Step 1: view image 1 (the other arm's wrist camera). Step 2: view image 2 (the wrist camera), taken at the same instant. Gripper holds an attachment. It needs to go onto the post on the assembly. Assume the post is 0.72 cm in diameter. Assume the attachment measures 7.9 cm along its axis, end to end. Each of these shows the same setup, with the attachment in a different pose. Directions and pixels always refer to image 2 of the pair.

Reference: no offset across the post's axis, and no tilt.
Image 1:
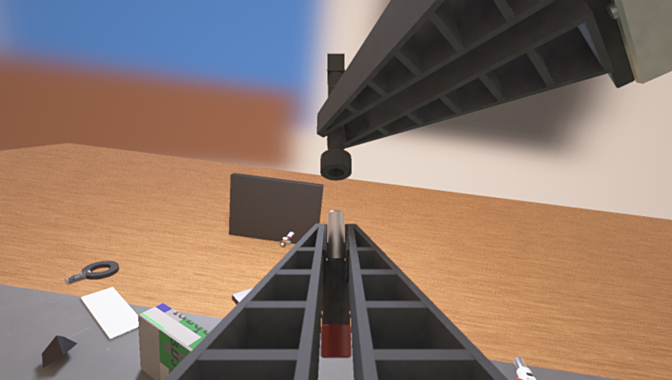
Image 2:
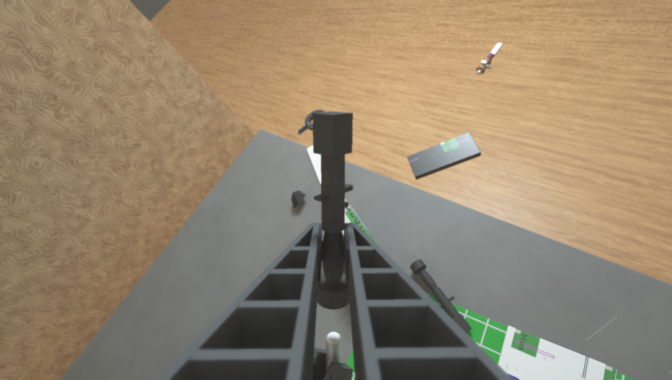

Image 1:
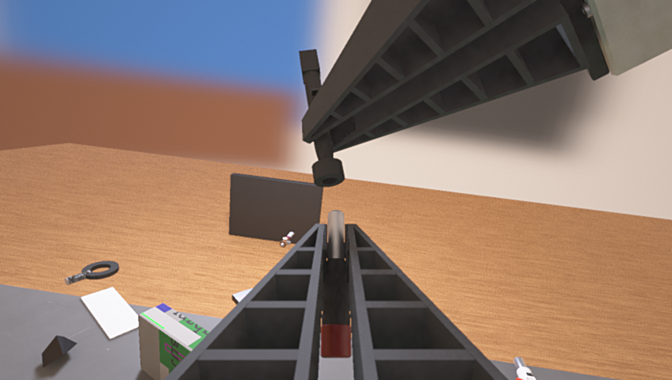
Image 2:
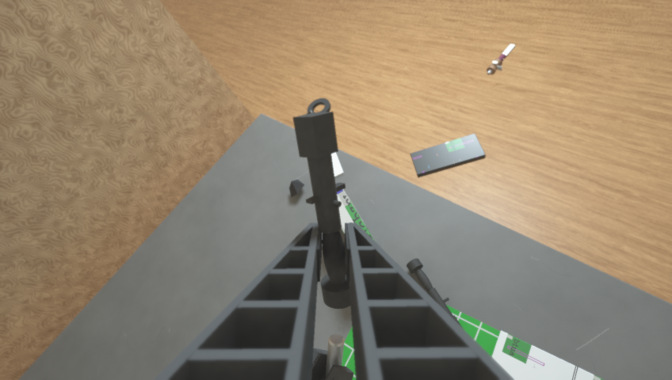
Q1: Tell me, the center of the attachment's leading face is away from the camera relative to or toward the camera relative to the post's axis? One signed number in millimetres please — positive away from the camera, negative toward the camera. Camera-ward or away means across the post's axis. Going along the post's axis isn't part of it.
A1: 4.9
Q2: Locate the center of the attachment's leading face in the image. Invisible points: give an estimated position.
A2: (340, 297)
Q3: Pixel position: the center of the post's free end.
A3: (336, 339)
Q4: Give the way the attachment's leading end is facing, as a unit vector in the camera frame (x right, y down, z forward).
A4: [0.13, 0.94, 0.33]

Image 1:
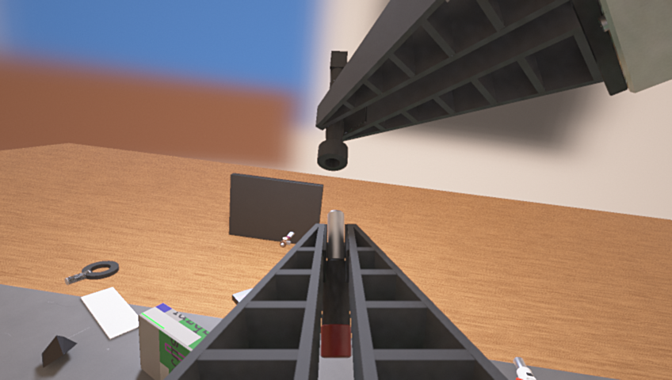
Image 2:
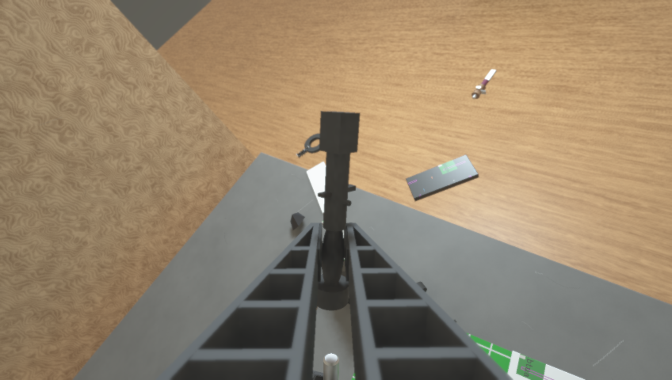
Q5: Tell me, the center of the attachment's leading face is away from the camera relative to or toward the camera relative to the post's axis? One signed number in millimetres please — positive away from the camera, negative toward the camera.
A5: 2.5
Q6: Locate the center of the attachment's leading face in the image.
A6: (330, 300)
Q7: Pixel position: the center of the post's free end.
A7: (331, 358)
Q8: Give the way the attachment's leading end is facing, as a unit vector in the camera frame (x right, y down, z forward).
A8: [-0.05, 0.96, 0.26]

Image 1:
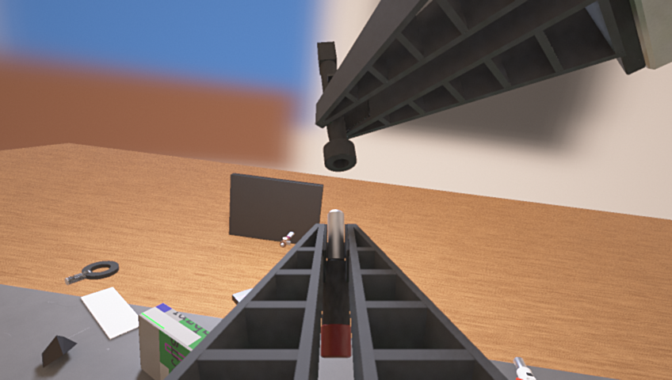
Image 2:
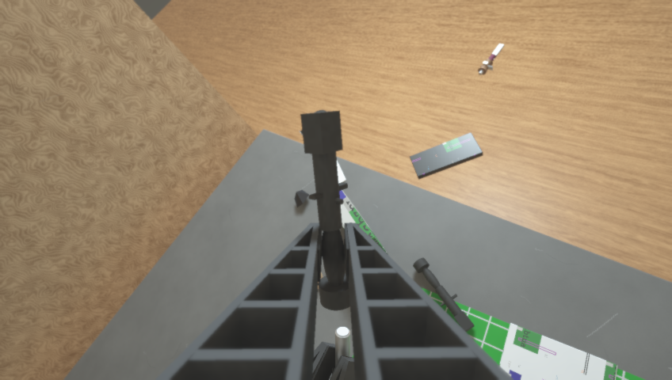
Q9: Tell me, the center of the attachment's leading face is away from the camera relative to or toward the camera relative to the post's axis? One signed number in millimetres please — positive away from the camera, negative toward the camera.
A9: -5.9
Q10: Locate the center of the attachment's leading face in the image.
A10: (337, 299)
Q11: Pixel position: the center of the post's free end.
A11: (342, 331)
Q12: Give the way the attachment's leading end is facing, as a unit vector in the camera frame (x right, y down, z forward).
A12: [0.08, 0.96, 0.26]

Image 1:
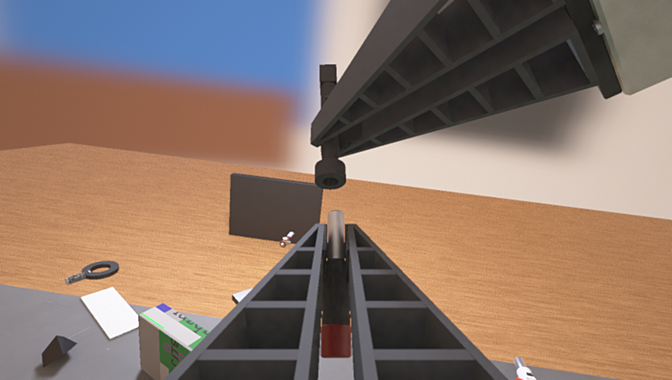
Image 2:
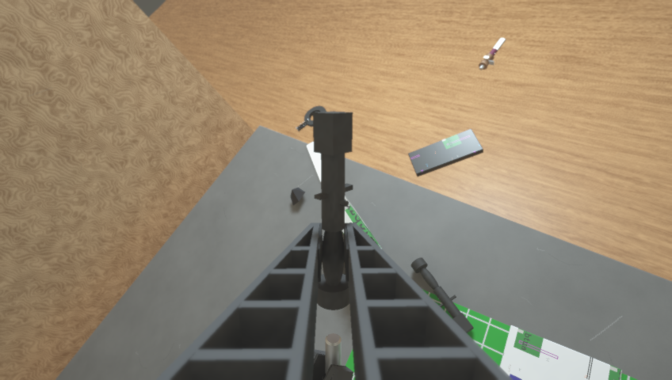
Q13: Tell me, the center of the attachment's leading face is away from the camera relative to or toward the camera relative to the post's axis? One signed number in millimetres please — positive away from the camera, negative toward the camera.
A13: 3.9
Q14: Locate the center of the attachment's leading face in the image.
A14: (333, 299)
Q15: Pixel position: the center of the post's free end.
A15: (333, 338)
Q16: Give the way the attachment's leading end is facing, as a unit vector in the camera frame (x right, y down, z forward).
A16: [0.00, 0.96, 0.29]

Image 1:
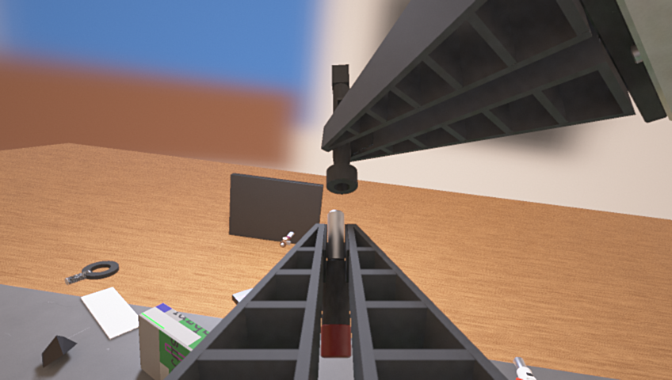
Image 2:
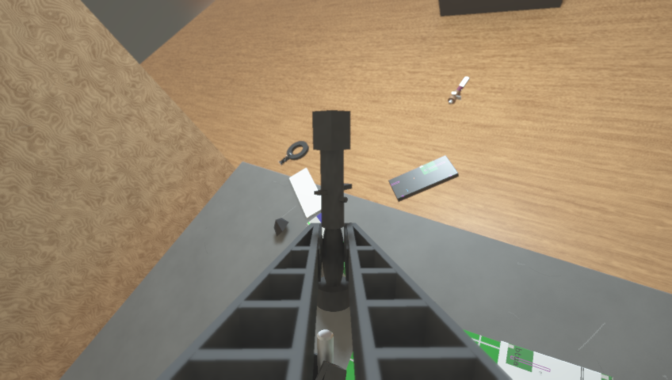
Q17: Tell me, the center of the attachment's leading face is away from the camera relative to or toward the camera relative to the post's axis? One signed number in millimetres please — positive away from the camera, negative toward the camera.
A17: 0.3
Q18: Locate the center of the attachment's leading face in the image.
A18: (333, 302)
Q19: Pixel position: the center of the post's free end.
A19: (325, 333)
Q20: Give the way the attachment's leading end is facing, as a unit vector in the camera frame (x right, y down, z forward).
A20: [0.01, 0.98, 0.19]
